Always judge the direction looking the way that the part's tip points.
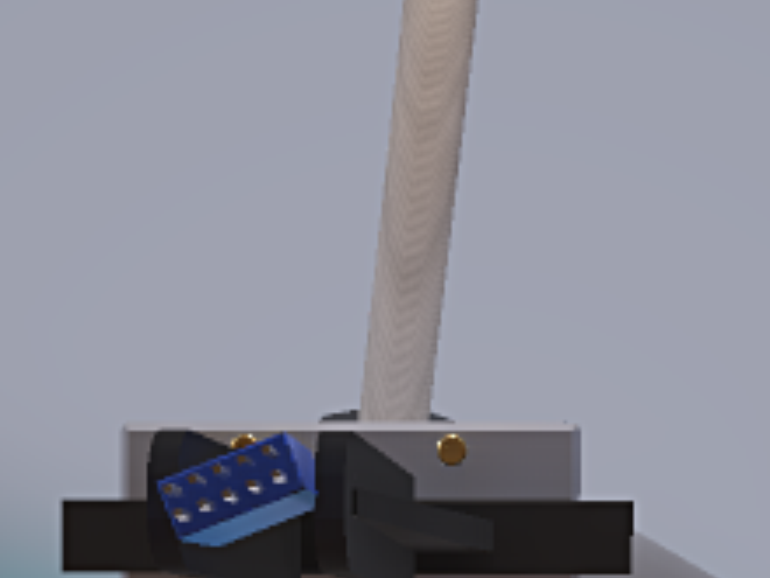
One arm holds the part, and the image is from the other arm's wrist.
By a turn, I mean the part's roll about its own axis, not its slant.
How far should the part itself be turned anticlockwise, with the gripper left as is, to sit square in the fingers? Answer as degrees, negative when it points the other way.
+21
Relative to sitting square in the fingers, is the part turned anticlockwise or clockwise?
clockwise
